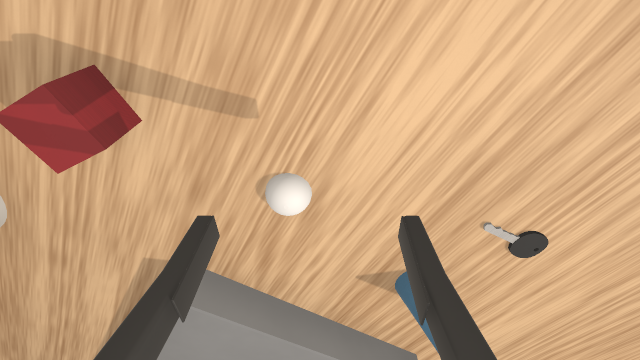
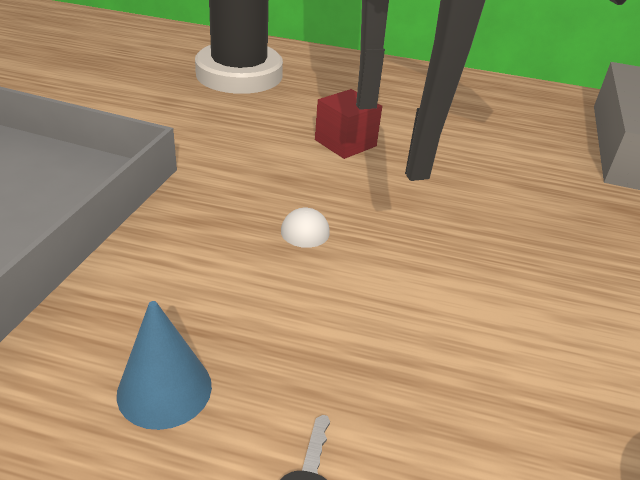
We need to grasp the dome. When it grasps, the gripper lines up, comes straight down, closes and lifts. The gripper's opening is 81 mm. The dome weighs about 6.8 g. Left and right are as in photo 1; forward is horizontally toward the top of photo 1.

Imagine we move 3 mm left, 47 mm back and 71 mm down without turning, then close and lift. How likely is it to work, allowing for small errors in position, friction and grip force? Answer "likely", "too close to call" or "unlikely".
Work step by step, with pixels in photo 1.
Open fingertips: (255, 205) and (366, 205)
Their height above the table: 13 mm
Way in: clear.
The fingers overlap it by 4 mm from their tips.
They meet a corner or a slope.
That's too steep for friction to hold.
Answer: unlikely

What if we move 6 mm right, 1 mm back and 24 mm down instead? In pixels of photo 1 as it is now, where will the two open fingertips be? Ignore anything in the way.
(243, 195) and (402, 195)

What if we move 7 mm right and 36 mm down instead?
(249, 180) and (399, 180)
